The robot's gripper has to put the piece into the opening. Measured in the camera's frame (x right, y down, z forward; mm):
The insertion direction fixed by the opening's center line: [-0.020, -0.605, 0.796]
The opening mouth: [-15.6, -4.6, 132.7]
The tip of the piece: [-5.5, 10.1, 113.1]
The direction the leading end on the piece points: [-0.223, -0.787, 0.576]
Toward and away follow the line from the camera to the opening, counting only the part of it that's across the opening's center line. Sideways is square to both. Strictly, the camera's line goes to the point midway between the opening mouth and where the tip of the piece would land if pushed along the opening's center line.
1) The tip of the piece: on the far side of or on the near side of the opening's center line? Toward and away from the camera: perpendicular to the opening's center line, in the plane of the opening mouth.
near side

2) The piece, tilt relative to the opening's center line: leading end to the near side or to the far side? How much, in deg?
15° to the near side

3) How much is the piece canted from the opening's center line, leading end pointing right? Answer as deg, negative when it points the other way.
-14

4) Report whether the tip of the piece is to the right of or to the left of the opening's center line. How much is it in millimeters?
9.5 mm right
